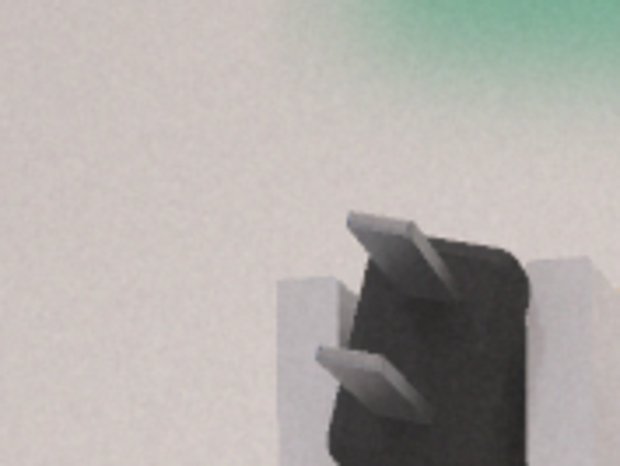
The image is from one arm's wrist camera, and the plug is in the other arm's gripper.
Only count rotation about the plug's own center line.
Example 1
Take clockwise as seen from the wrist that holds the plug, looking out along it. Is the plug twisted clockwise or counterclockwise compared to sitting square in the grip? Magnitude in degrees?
Counterclockwise, 12.9°
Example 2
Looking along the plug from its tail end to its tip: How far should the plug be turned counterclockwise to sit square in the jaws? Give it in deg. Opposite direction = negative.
-12.9
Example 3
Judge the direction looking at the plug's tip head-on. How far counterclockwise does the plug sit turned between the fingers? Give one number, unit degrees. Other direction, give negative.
-12.9
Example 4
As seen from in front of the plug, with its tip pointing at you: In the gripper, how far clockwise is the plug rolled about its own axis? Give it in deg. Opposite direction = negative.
12.9
